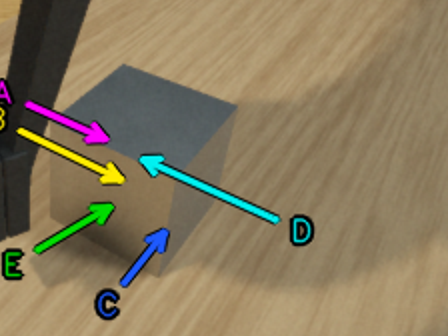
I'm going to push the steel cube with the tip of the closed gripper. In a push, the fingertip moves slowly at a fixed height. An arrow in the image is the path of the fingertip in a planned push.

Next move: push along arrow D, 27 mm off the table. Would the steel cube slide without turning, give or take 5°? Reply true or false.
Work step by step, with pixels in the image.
The push goes from (276, 219) to (143, 159).
In the image, it goes mostly left.
The center of mass is at (139, 164). Projected to the push's height, it's at (141, 147).
The push's line passes below the center of mass.
Pushing left, below the center of mass, turns it clockwise.
Answer: false
